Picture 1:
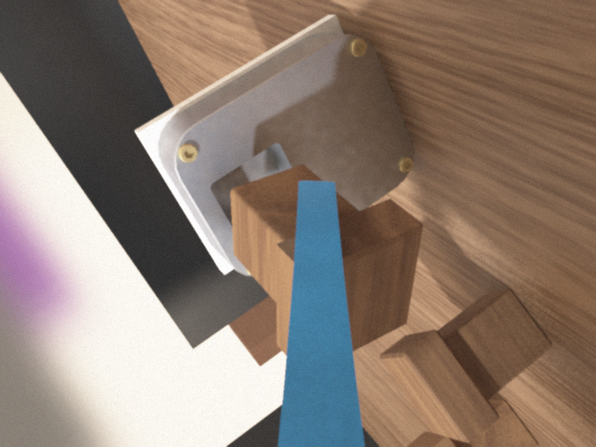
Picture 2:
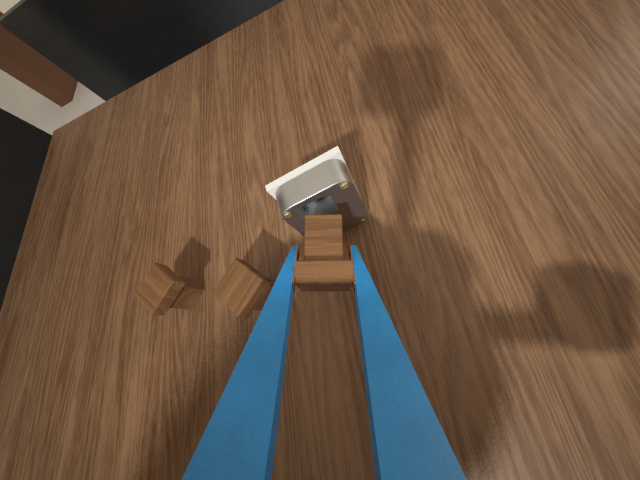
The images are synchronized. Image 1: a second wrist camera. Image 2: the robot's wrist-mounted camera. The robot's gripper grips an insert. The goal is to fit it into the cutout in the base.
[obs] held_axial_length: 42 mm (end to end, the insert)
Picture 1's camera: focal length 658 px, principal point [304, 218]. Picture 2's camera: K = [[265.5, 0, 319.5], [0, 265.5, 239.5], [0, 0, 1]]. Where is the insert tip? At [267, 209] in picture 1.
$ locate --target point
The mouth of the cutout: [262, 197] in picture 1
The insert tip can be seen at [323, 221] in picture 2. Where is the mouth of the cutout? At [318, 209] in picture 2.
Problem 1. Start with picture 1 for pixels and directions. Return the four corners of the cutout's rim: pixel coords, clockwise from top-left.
[208, 185], [278, 141], [312, 208], [246, 252]

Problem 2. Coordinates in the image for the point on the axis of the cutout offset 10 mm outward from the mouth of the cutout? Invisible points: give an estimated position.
[276, 206]

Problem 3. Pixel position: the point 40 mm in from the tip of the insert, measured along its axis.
[358, 298]

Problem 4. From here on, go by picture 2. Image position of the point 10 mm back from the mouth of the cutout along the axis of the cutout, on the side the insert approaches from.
[322, 222]

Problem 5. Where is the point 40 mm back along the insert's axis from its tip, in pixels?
[324, 284]

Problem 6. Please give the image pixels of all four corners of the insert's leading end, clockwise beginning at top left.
[306, 214], [340, 214], [339, 226], [308, 227]

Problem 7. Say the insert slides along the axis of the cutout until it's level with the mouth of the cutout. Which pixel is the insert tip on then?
[318, 207]

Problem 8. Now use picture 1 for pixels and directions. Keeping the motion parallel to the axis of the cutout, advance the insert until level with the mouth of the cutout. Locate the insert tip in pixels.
[252, 199]

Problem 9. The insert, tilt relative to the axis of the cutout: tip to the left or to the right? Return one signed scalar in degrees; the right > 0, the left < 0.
-10

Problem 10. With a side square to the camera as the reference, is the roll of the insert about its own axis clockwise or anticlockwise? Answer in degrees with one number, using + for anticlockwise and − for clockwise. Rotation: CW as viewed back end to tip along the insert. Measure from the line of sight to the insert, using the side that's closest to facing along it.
-35

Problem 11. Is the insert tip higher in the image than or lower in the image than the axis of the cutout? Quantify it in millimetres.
0 mm

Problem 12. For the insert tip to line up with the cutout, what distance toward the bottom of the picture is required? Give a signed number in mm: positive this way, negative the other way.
0

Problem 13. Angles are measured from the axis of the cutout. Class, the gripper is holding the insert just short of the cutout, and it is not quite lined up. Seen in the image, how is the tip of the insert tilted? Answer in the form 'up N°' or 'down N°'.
up 17°

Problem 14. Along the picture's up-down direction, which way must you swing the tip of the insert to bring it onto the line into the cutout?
Downward

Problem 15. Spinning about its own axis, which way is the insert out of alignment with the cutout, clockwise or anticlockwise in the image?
It's out clockwise.

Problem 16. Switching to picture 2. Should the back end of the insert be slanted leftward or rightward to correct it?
It should be slanted rightward.

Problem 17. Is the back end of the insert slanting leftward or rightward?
It slants leftward.
